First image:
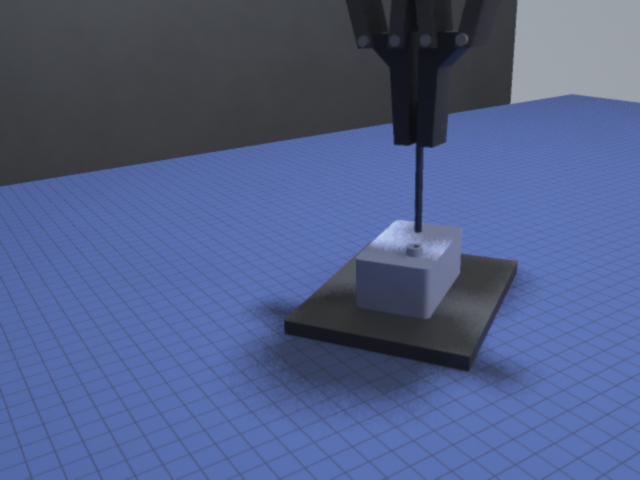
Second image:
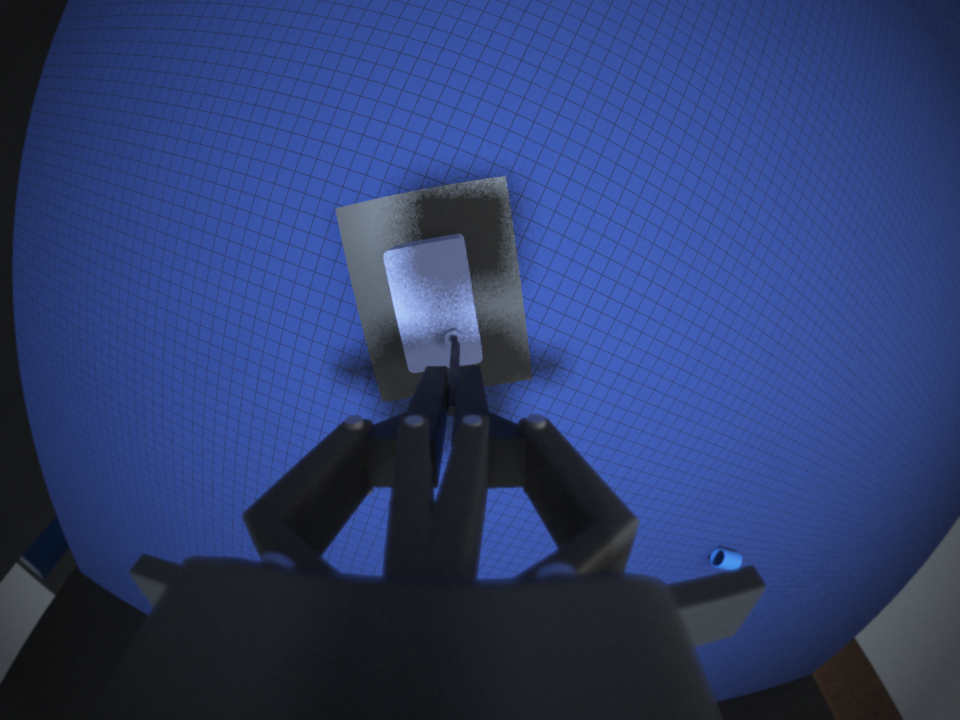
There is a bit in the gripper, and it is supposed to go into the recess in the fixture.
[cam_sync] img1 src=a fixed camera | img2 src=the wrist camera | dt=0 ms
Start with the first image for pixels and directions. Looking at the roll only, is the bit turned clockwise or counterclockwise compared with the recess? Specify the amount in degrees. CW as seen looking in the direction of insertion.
Unclear from this view: somewhere between 27° clockwise and 2° counterclockwise. A closer look or another angle would help.
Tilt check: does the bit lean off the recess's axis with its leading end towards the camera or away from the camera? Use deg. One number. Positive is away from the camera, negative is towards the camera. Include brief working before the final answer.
Leading end at (417, 231)
30 mm back along its center line: (419, 167)
If it were straight, that would be at (419, 167)
The difference has a component of 0.0 px towards the camera
At about 0.57 px/mm, that's 0.0 / 0.57 = 0.0 mm
Its rear end leans asin(0.0 / 30) = 0° that way
Final answer: 0
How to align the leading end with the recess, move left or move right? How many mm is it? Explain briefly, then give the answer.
Leading end at (417, 231), recess at (414, 246)
Gap along the axis ≈ 7.3 mm
Pushed straight in, it lands at (417, 246)
Its miss has a component of 2.8 px right
Scale that way ≈ 2.19 px/mm
Offset = 2.8 / 2.19 = 1.3 mm
Final answer: 1.3 mm left
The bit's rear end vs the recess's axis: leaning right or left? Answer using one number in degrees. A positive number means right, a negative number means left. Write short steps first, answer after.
Leading end at (417, 231)
30 mm back along its center line: (419, 167)
If it were straight, that would be at (419, 167)
The difference has a component of 0.0 px right
At about 2.29 px/mm, that's 0.0 / 2.29 = 0.0 mm
Its rear end leans asin(0.0 / 30) = 0° that way
Final answer: 0
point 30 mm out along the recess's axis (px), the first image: (416, 183)
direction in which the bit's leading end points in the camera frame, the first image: [0.03, 0.94, 0.35]
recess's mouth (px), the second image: (453, 339)
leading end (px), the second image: (455, 344)
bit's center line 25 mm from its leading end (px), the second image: (454, 367)
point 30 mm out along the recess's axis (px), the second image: (451, 365)
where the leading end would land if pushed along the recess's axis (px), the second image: (455, 338)
